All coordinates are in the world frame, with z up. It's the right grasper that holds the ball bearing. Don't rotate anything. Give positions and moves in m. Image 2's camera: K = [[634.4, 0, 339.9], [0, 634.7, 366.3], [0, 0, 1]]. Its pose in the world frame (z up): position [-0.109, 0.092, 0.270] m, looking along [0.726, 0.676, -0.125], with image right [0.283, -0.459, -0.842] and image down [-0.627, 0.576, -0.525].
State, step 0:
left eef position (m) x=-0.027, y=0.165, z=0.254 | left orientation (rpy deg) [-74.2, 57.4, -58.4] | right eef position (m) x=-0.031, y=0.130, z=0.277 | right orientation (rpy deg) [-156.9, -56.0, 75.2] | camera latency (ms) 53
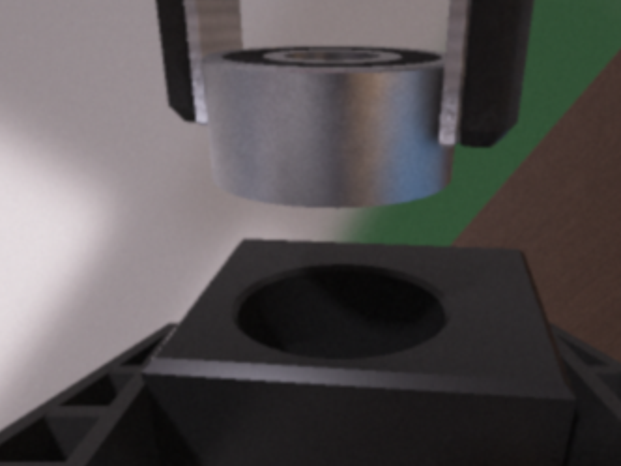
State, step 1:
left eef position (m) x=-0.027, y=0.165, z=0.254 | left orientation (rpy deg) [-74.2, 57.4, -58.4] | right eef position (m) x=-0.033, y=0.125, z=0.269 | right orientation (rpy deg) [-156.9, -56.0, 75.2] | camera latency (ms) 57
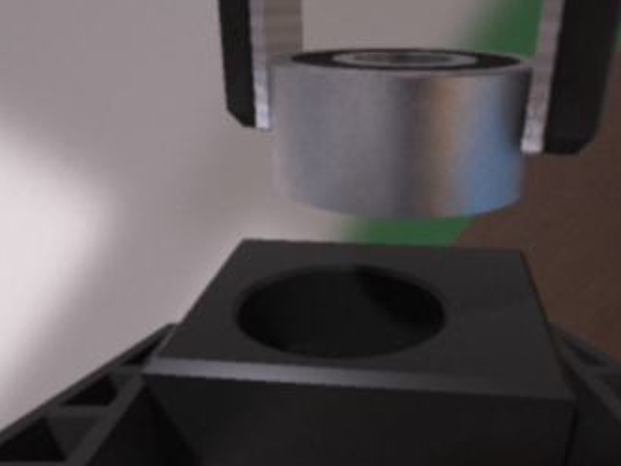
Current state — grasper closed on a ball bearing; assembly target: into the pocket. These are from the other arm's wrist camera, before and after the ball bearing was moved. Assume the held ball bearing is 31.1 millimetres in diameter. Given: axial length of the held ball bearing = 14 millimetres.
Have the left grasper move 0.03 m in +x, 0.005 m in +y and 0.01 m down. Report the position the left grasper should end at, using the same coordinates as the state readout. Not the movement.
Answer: x=0.003, y=0.170, z=0.244
